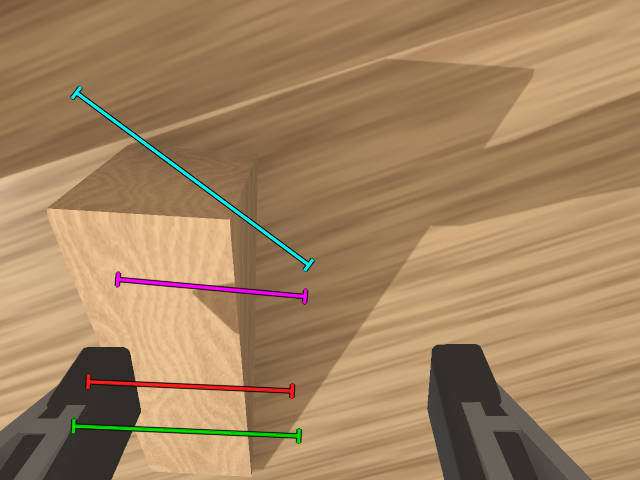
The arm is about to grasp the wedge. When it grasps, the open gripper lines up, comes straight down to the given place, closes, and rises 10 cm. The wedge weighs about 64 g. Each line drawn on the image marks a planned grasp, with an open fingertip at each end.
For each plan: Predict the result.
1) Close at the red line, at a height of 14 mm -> It's held firmly, and lifts cleanly.
